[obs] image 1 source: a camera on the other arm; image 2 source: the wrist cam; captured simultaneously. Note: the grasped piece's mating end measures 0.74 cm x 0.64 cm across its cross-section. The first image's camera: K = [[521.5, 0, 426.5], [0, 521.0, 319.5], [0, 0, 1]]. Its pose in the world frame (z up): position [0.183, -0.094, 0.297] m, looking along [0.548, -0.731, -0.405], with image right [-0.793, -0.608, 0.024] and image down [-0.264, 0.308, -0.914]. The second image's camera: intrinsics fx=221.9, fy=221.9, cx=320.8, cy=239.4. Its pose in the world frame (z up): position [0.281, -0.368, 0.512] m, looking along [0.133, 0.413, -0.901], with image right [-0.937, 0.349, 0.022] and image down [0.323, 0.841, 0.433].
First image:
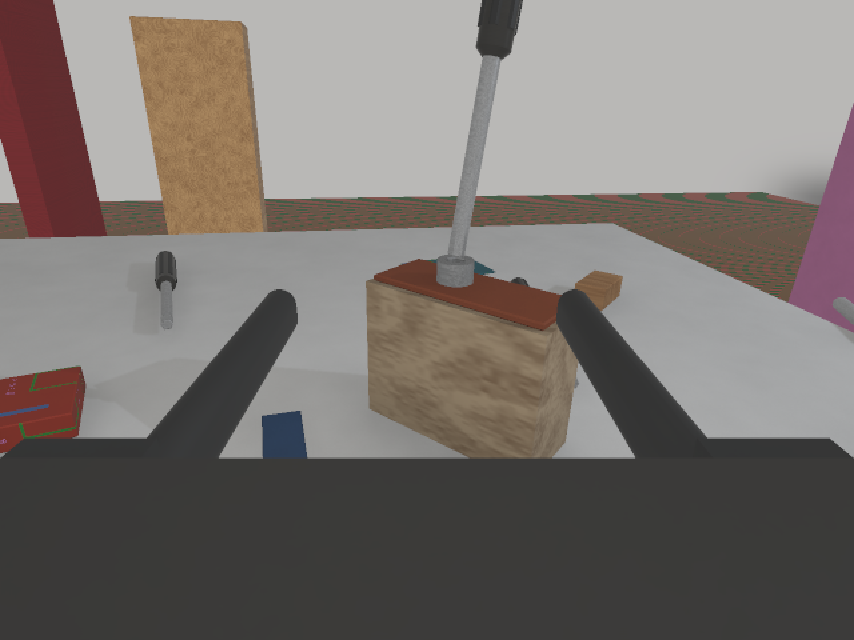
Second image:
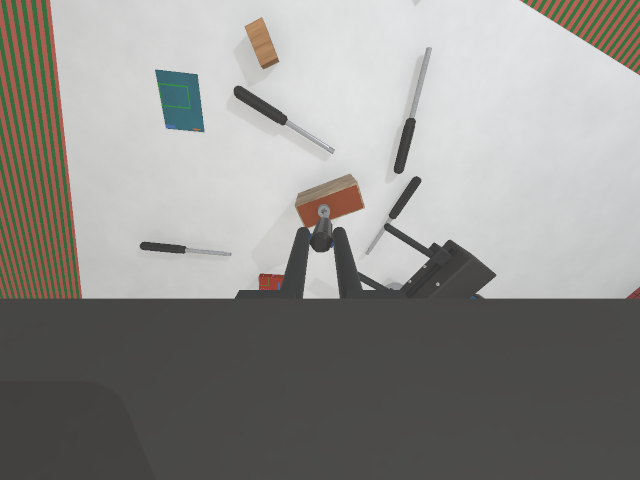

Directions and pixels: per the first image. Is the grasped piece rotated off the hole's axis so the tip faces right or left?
left

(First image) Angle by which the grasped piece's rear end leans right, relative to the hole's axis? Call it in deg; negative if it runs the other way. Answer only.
8

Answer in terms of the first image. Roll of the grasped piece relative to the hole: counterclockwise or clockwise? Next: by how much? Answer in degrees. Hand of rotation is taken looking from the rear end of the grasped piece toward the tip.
Can't tell exactly from this view: somewhere between 33° clockwise and 3° counterclockwise. A closer look or another angle would help.

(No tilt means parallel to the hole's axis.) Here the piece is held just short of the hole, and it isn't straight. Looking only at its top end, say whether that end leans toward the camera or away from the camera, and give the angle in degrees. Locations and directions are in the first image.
Away from the camera, 10°

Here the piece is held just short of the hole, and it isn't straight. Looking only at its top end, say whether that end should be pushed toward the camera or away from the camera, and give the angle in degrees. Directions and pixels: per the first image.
Toward the camera, 10°
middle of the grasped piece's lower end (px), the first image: [455, 255]
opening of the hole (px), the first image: [455, 259]
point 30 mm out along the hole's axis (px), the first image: [459, 190]
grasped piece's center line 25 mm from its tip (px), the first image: [466, 196]
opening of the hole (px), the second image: [324, 211]
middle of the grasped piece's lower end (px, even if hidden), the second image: [326, 214]
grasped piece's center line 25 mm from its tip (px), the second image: [325, 216]
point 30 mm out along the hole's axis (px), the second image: [324, 219]
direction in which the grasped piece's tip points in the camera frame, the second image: [0.04, -0.23, 0.97]
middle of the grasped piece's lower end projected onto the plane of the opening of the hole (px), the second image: [326, 213]
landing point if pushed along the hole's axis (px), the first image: [455, 262]
